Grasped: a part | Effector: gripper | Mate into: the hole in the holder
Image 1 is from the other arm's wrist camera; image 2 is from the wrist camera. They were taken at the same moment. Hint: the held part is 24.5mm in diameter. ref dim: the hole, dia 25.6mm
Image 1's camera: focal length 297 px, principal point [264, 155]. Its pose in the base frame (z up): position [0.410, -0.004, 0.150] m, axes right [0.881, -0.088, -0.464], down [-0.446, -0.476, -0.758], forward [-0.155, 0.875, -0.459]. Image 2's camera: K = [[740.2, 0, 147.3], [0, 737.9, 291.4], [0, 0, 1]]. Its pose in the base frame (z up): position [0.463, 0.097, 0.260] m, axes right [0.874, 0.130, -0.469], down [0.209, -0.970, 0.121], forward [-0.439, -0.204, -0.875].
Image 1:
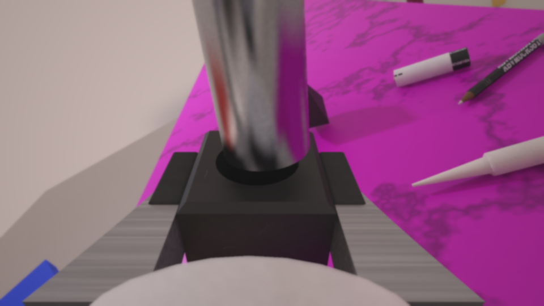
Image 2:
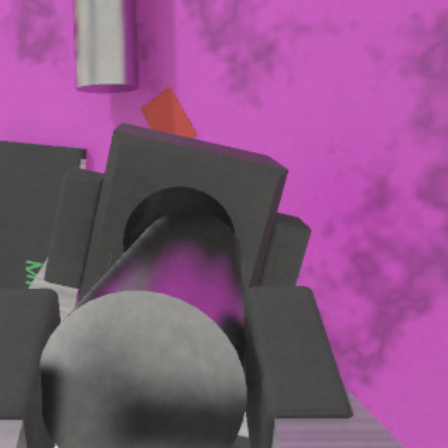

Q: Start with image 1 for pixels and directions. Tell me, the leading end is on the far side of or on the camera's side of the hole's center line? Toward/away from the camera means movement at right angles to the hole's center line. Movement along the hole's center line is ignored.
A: camera's side
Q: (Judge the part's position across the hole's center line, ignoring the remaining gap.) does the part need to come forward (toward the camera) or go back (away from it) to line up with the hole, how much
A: back, 3 mm
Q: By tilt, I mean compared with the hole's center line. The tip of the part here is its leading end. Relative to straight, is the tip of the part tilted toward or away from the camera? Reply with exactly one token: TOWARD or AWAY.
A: TOWARD
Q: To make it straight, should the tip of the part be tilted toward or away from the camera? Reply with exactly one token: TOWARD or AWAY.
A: AWAY
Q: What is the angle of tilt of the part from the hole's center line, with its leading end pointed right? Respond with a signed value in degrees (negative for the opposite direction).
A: 6
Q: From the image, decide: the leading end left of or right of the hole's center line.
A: right
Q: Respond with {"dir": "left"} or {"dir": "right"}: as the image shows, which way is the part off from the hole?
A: {"dir": "right"}
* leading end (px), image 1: [266, 147]
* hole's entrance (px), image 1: [257, 159]
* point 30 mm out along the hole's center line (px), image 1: [255, 60]
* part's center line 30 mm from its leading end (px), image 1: [252, 36]
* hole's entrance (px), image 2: [179, 242]
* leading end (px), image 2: [188, 265]
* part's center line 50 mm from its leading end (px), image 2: [165, 325]
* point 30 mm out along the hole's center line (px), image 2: [182, 275]
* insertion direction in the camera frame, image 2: [0.02, -0.27, 0.96]
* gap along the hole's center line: 6 mm
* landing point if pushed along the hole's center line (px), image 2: [187, 259]
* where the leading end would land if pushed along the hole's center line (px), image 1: [266, 165]
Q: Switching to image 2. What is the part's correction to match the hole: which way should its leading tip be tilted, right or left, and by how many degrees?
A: Left, 6 degrees
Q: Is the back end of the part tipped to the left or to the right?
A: left
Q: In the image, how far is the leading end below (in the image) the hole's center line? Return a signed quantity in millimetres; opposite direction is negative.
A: 4
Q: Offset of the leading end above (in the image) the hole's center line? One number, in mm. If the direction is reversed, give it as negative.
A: -4
